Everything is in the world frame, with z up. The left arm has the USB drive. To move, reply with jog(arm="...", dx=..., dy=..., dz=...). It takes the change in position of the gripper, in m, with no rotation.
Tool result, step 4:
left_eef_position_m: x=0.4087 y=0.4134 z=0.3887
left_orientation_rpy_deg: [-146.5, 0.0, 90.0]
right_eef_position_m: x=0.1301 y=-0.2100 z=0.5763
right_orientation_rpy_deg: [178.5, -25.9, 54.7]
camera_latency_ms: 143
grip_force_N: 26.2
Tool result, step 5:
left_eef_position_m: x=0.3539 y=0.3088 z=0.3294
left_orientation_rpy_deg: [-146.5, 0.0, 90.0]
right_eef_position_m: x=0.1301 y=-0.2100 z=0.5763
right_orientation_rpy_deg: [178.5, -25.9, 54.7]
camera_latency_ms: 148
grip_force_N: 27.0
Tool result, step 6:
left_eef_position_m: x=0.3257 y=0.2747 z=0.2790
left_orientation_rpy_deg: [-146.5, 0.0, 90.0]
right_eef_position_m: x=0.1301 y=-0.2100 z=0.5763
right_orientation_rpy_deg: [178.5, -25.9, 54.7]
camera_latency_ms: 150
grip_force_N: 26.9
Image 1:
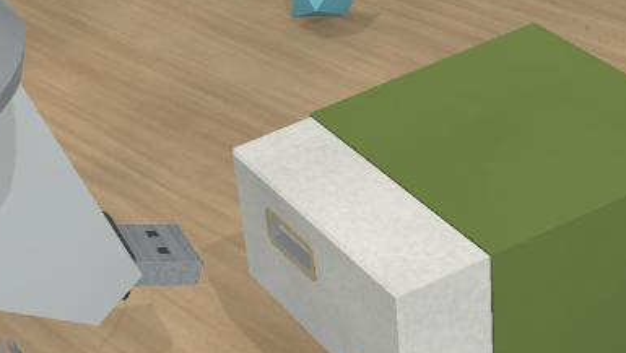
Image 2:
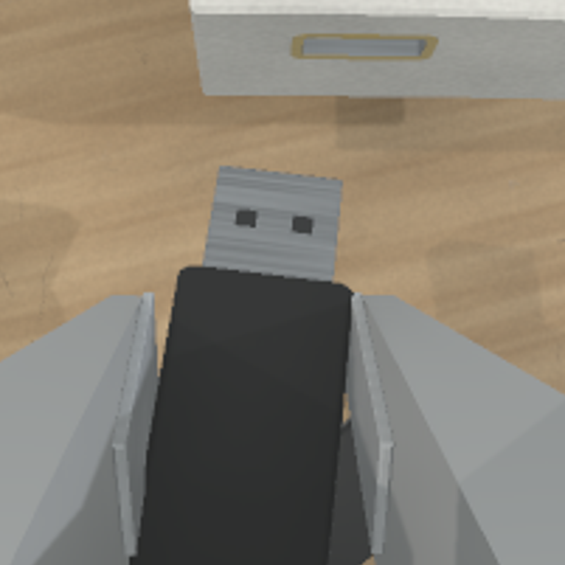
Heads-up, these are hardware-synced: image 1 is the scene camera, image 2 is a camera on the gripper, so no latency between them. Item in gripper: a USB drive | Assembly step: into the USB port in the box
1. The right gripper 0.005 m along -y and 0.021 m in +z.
jog(arm="right", dx=0.0000, dy=-0.0050, dz=0.0210)
